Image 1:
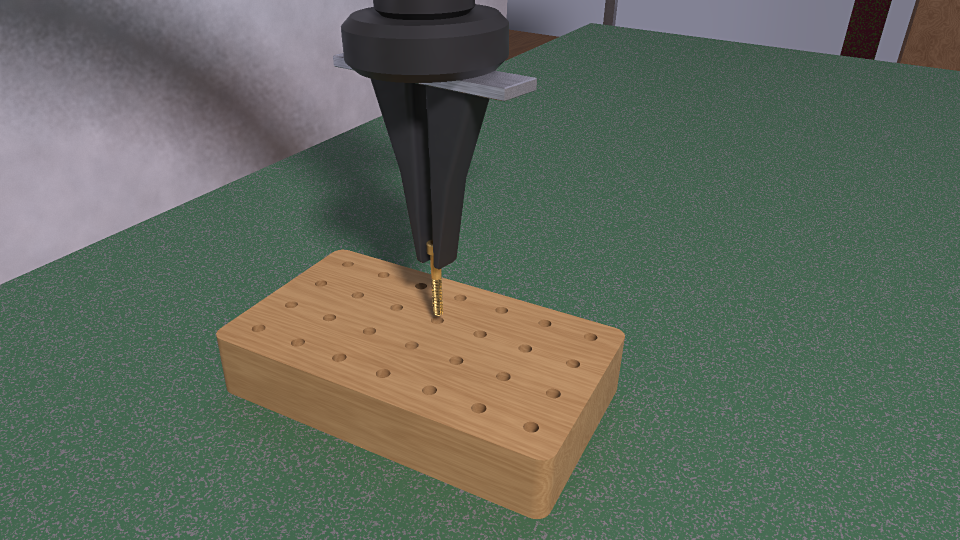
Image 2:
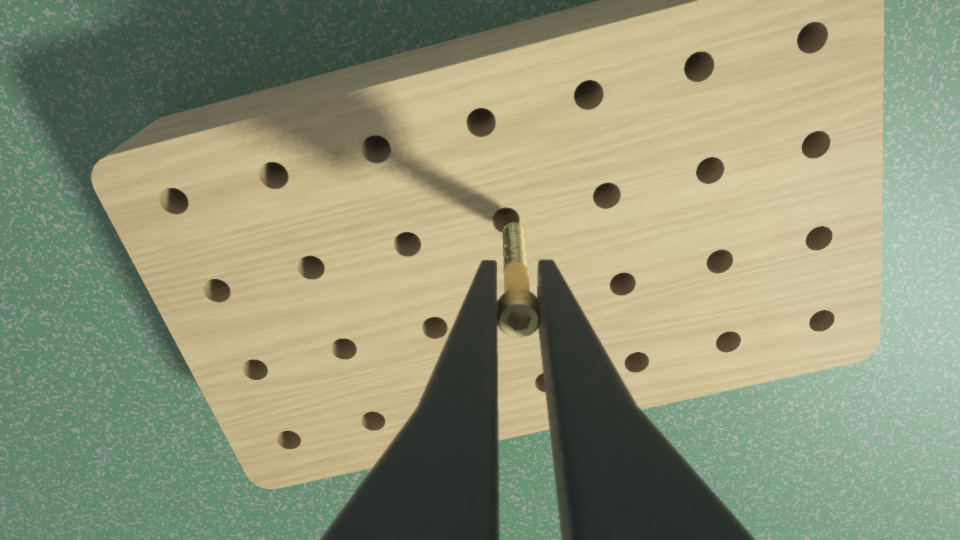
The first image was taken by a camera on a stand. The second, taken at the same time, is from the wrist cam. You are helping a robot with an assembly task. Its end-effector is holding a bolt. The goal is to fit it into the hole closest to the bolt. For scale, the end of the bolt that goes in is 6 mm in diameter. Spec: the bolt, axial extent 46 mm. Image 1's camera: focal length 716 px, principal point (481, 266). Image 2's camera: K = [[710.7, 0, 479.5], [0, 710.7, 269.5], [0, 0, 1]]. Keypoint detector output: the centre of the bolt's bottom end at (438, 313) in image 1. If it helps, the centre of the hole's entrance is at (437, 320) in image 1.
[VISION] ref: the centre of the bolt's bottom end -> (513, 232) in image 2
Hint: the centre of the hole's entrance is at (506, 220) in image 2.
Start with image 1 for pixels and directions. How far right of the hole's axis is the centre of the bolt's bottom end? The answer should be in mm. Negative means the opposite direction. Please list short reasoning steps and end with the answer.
Tip at (438, 313), hole at (437, 320)
Gap along the axis ≈ 6.2 mm
Pushed straight in, it lands at (438, 322)
Its miss has a component of 1.0 px right
Scale that way ≈ 1.72 px/mm
Offset = 1.0 / 1.72 = 0.6 mm
Final answer: 0.6
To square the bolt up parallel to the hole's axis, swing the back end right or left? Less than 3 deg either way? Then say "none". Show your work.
Tip at (438, 313)
20 mm back along its center line: (436, 283)
If it were straight, that would be at (438, 283)
The difference has a component of 1.3 px left
At about 1.78 px/mm, that's 1.3 / 1.78 = 0.7 mm
Its back end leans asin(0.7 / 20) = 2° that way, so its tip points right
Final answer: none
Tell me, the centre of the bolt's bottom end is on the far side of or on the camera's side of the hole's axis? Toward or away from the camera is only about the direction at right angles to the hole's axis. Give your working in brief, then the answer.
Image 1: tip at (438, 313), hole at (437, 320)
Image 2: tip at (513, 232), hole at (506, 220)
Let g be the gap along the axis, d the offset away from image 1's camera, and s the offset to the right in image 1
s ≈ 0.6 mm
In image 1 it looks 4.2 mm out along the axis: 0.83 g + 0.56 d = 4.2
In image 2 it looks 3.5 mm out along the axis: 0.4 g - 0.76 d - 0.52 s = 3.5
Solving: g = 6.2 mm, d = -1.7 mm
Final answer: Camera's side
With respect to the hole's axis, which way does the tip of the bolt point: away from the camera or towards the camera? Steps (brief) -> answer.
If it were straight, the bolt would be seen about 56° from end-on
It's seen about 58° from end-on
Its back end leans 58 - 56 = 2° away from the camera, so its tip points towards the camera
Final answer: Towards
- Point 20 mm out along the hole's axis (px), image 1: (437, 291)
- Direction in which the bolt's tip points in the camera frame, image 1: [0.01, 0.88, 0.47]
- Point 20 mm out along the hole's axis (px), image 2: (511, 251)
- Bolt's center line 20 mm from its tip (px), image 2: (515, 265)
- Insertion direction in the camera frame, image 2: [-0.03, -0.45, 0.89]
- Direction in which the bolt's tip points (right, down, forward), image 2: [0.02, -0.46, 0.89]
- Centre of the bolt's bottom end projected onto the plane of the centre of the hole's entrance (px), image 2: (511, 223)
